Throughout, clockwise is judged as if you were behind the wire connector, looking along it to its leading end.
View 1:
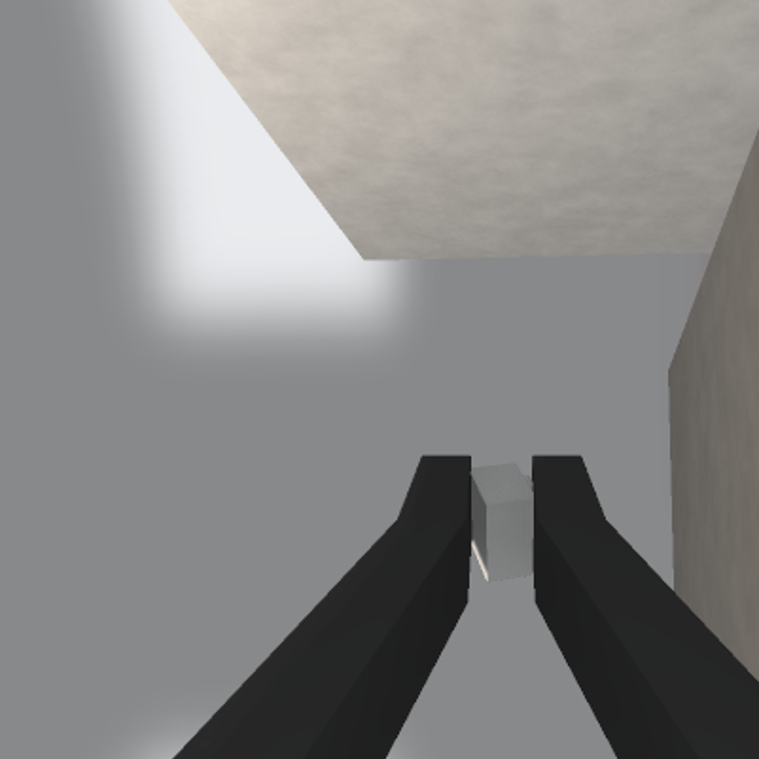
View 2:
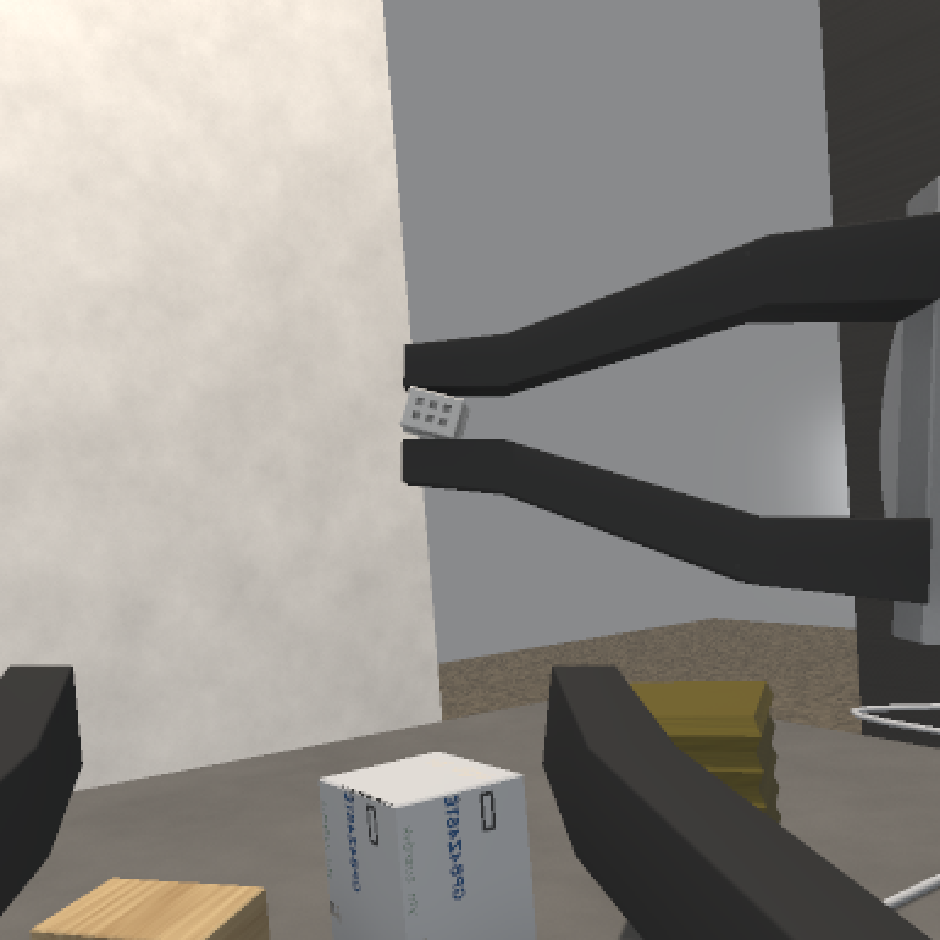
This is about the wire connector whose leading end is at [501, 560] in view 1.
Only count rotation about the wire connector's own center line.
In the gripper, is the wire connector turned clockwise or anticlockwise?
anticlockwise
